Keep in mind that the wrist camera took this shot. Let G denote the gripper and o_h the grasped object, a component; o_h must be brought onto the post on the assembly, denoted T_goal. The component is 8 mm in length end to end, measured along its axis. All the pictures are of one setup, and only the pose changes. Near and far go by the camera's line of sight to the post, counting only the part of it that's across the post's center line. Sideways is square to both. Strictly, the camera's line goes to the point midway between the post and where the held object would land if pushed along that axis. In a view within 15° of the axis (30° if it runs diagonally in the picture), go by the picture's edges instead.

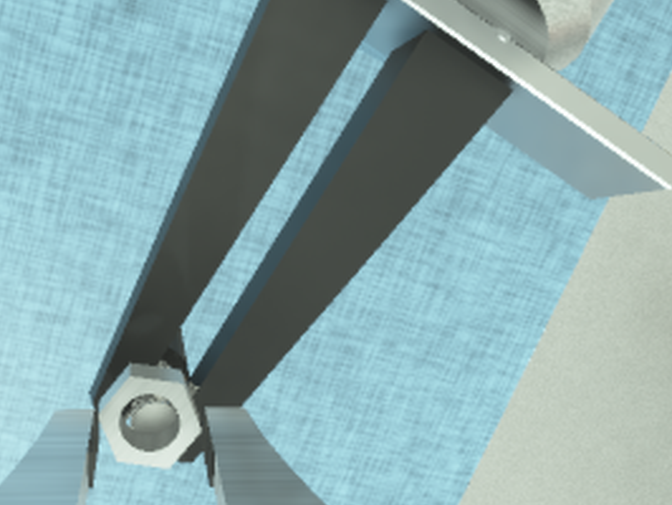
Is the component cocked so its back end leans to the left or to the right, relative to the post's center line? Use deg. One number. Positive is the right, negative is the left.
0
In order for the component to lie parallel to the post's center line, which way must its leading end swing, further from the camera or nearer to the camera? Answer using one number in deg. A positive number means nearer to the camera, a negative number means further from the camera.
0
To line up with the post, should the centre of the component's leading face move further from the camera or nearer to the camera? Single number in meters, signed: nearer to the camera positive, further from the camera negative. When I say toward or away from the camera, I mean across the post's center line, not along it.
-0.0038
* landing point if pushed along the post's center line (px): (149, 406)

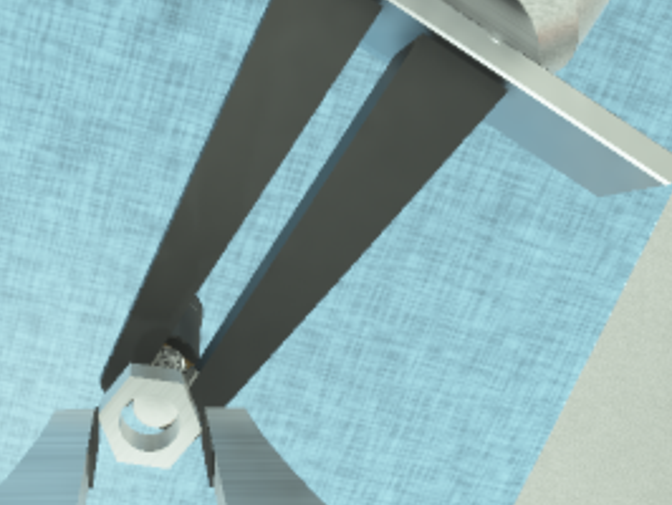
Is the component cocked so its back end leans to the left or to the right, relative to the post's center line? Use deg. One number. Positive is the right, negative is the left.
5
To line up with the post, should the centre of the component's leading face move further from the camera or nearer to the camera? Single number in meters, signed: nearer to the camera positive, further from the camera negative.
-0.0034
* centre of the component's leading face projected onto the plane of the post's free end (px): (153, 388)

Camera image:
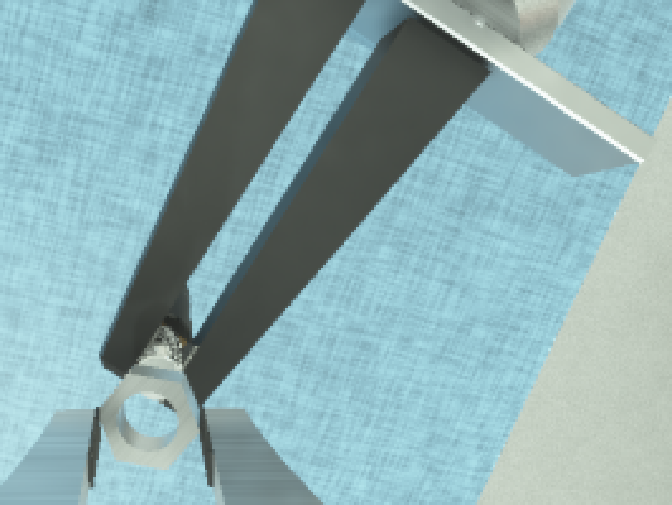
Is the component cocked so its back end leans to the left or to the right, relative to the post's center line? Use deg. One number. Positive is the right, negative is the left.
-5
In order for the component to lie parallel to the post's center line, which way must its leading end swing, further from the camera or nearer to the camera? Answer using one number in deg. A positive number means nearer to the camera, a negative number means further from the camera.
3
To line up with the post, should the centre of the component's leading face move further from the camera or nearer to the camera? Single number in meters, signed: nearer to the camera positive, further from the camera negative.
0.0014
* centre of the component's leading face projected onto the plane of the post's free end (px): (155, 384)

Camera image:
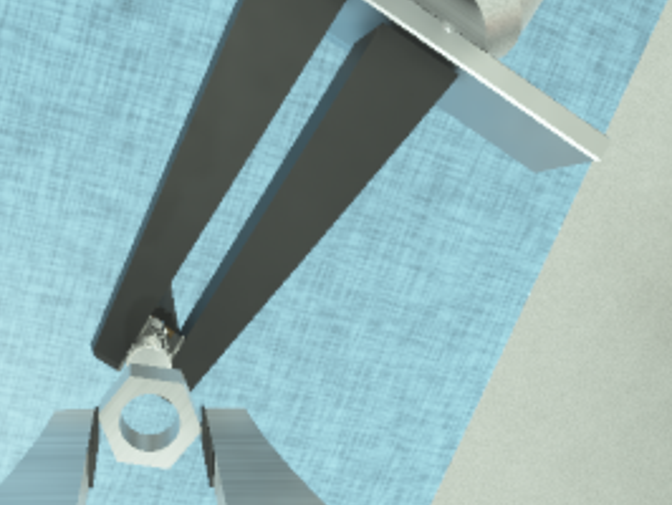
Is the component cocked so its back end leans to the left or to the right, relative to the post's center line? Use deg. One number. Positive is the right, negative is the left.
0
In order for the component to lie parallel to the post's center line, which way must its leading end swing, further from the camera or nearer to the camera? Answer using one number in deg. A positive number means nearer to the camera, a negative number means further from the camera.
0
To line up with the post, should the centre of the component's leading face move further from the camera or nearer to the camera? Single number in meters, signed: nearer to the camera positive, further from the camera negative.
0.0000
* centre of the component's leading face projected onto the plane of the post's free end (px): (148, 368)

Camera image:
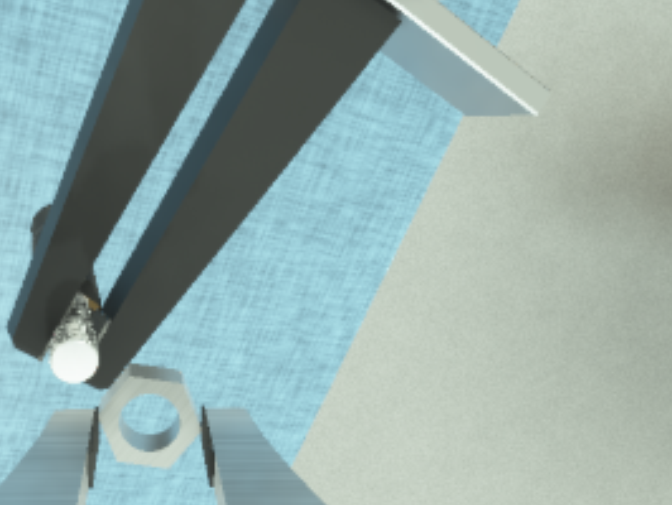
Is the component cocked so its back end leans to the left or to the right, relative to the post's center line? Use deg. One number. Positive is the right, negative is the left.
-6
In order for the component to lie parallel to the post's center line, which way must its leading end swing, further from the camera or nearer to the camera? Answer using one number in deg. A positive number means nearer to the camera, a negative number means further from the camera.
11
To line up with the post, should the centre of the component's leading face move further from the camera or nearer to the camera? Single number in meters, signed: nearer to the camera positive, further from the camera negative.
0.0054
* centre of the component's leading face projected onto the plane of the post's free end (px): (139, 373)

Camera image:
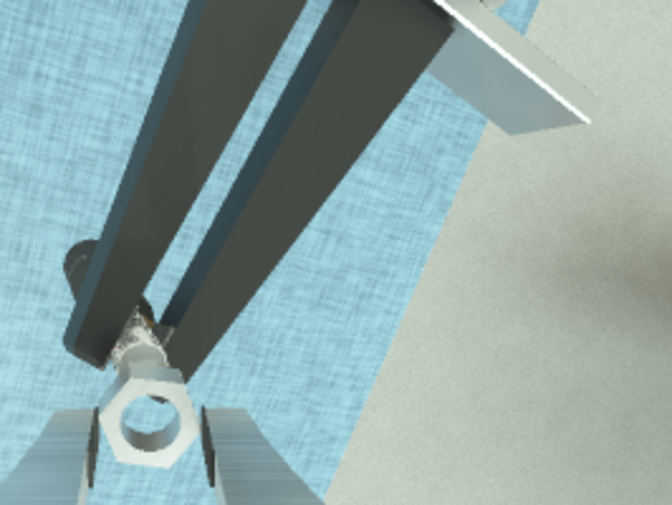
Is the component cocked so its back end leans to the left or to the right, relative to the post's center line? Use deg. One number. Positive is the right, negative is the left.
-6
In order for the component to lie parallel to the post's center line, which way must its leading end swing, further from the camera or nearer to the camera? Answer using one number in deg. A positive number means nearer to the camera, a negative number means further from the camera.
3
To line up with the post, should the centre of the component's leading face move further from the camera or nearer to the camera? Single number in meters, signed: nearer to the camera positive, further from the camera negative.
0.0062
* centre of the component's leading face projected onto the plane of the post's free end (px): (144, 399)

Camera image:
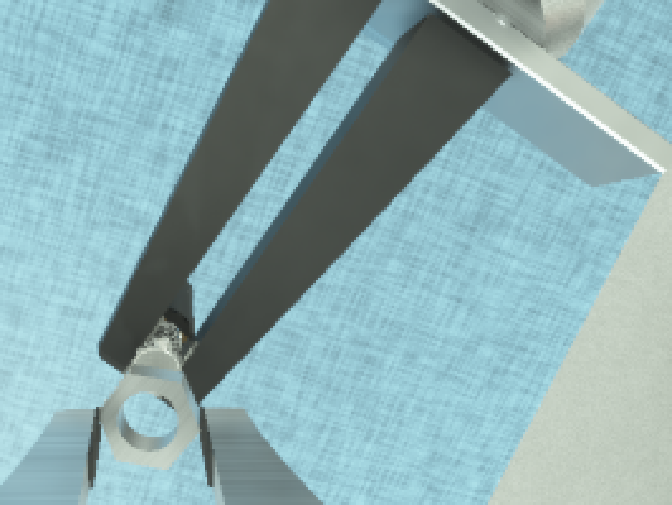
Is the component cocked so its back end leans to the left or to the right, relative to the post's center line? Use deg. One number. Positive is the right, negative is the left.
-3
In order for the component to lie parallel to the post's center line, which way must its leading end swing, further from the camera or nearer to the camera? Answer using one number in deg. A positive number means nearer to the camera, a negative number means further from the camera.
2
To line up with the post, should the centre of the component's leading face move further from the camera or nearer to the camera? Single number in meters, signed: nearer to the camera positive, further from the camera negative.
0.0042
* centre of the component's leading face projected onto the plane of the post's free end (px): (155, 392)
